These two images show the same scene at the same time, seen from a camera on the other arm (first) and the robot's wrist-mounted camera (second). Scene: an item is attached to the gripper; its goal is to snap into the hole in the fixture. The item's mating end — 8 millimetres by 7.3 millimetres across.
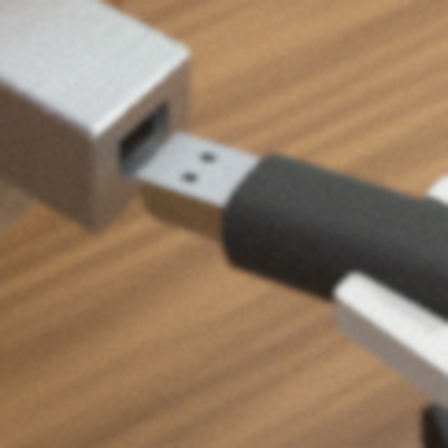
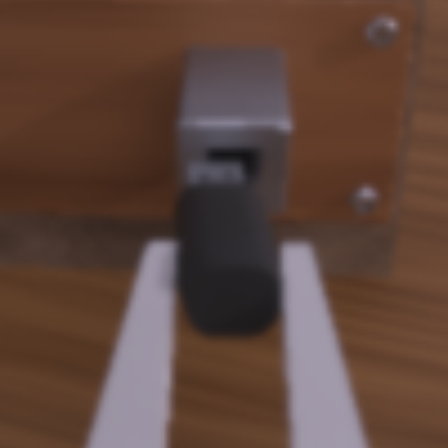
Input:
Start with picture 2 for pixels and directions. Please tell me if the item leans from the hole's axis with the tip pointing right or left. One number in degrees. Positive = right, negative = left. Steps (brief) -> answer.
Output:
Tip at [214, 185]
30 mm back along its center line: [228, 267]
If it were straight, that would be at [210, 305]
The difference has a component of 16.7 px right
At about 7.71 px/mm, that's 16.7 / 7.71 = 2.2 mm
Its tail end leans asin(2.2 / 30) = 4° that way, so its tip points left
So: -4
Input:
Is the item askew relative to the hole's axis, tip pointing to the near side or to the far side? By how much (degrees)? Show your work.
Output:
If it were straight, the item would be seen about 32° from end-on
It's seen about 21° from end-on
Its tail end leans 32 - 21 = 11° to the near side, so its tip points to the far side
So: Far side, 11°
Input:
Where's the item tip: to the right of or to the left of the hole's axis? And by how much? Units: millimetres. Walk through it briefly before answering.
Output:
Tip at [214, 185], hole at [233, 170]
Gap along the axis ≈ 4.6 mm
Pushed straight in, it lands at [214, 169]
Its miss has a component of 18.3 px left
Scale that way ≈ 6.36 px/mm
Offset = 18.3 / 6.36 = 2.9 mm
So: Left, 2.9 mm
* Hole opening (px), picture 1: [144, 144]
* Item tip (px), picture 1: [160, 178]
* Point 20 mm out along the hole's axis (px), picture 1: [290, 228]
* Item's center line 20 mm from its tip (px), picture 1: [316, 230]
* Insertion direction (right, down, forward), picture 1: [-0.78, -0.45, 0.43]
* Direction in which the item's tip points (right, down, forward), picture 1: [-0.81, -0.27, 0.52]
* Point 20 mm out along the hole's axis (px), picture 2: [232, 242]
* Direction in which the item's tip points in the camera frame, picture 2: [-0.08, -0.34, 0.94]
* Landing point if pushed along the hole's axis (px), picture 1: [127, 159]
